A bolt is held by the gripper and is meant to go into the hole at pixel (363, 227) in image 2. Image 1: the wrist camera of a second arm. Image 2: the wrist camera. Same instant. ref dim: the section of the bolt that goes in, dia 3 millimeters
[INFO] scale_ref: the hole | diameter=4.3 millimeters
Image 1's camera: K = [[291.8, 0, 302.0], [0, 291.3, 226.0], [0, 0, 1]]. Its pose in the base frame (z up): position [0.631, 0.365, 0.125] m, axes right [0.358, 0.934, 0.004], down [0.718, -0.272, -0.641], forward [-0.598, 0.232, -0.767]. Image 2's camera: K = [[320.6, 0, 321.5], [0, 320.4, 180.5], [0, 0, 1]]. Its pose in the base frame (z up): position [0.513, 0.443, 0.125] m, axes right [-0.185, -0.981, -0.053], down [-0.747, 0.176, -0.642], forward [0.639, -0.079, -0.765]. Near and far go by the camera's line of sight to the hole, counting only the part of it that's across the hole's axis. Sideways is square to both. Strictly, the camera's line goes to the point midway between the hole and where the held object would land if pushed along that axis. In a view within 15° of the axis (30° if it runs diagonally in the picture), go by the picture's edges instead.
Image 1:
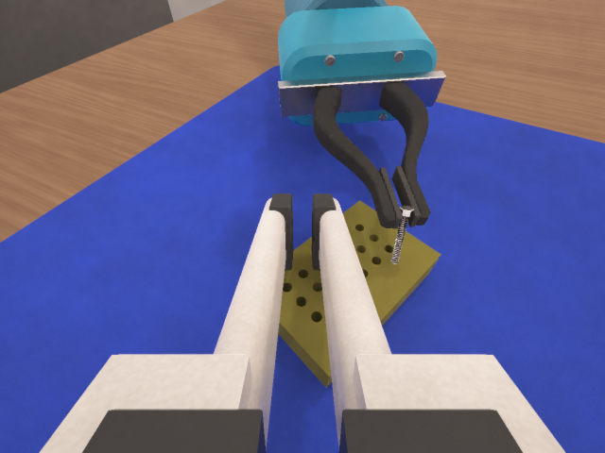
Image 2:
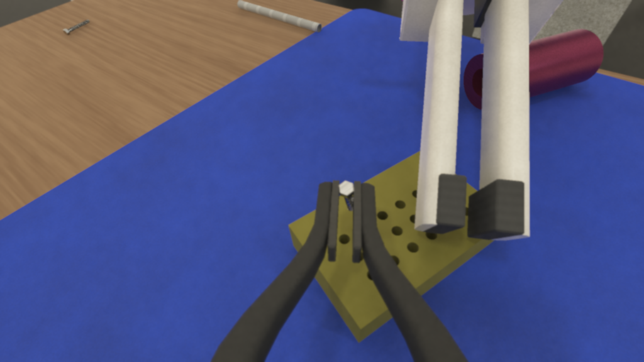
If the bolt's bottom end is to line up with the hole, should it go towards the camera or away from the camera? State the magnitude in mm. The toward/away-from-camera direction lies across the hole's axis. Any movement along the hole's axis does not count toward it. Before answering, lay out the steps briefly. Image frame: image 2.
Image 2: leading end at (351, 207), hole at (363, 227)
Image 1: leading end at (394, 262), hole at (376, 260)
Let g be the gap along the axis, d the offset away from image 2's camera, and s the offset to the right in image 2
s ≈ -5.3 mm
In image 2 it looks 6.8 mm out along the axis: 0.53 g + 0.85 d + 0.03 s = 6.8
In image 1 it looks 2.0 mm out along the axis: 0.59 g - 0.71 d - 0.39 s = 2.0
Solving: g = 5.6 mm, d = 4.7 mm
=> 4.7 mm towards

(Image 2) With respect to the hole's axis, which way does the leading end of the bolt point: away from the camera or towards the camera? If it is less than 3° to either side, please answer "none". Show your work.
Leading end at (351, 207)
20 mm back along its center line: (347, 192)
If it were straight, that would be at (352, 173)
The difference has a component of 16.7 px towards the camera
At about 2.31 px/mm, that's 16.7 / 2.31 = 7.2 mm
Its rear end leans asin(7.2 / 20) = 21° that way, so its leading end points away from the camera
=> away

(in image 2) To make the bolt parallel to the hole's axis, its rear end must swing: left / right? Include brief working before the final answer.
Leading end at (351, 207)
20 mm back along its center line: (347, 192)
If it were straight, that would be at (352, 173)
The difference has a component of 3.4 px left
At about 3.01 px/mm, that's 3.4 / 3.01 = 1.1 mm
Its rear end leans asin(1.1 / 20) = 3° that way, so its leading end points right
=> right
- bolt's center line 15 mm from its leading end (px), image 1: (401, 230)
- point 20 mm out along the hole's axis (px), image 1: (386, 232)
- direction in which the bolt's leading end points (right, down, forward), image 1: [-0.04, 0.88, 0.48]
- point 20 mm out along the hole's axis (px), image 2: (366, 195)
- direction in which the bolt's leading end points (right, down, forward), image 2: [0.15, 0.32, 0.93]
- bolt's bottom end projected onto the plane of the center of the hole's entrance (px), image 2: (350, 215)
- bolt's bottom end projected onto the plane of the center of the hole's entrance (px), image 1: (391, 269)

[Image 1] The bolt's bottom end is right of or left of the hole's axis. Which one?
right

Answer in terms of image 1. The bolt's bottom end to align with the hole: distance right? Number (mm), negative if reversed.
-7.0
